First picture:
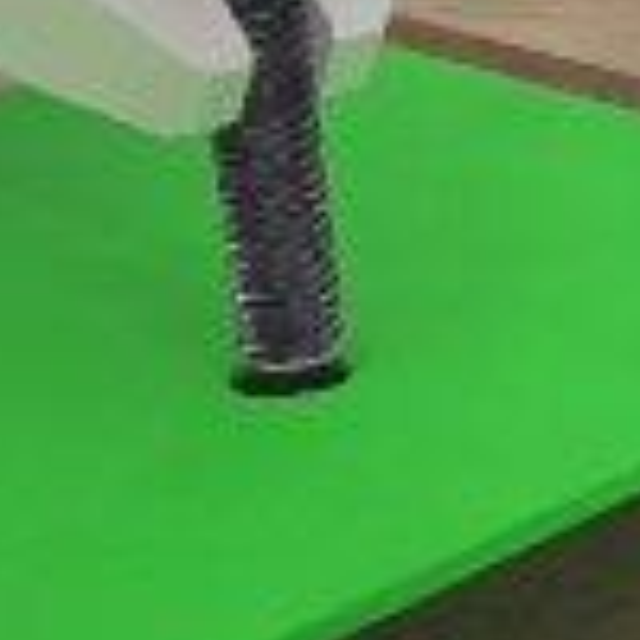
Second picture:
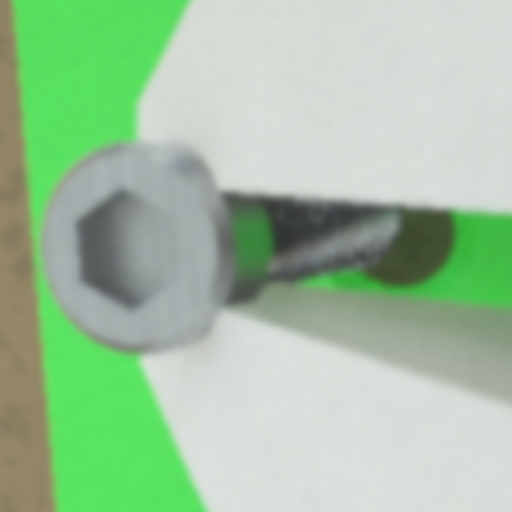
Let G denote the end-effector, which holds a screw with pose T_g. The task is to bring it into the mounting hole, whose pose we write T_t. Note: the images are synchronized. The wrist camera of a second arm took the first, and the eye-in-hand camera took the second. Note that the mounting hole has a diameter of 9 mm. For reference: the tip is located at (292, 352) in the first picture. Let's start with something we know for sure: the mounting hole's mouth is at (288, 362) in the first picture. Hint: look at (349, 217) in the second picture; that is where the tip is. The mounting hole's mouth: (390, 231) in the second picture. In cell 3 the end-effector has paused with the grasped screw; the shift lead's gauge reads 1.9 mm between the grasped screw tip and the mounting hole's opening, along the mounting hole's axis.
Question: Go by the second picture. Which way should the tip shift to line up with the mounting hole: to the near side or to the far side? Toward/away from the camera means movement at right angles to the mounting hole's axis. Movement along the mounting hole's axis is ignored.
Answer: Near side

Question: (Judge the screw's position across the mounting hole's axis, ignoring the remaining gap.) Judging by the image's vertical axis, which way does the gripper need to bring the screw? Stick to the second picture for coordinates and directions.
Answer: Down

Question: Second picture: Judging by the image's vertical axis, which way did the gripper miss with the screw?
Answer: Up

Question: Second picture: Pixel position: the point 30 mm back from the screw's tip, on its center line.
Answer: (171, 242)

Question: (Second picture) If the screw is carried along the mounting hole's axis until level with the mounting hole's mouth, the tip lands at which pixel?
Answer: (358, 216)

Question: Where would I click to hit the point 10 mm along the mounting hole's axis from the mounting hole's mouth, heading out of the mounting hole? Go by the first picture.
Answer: (274, 234)

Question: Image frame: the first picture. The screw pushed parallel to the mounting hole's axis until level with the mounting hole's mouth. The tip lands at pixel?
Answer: (294, 376)
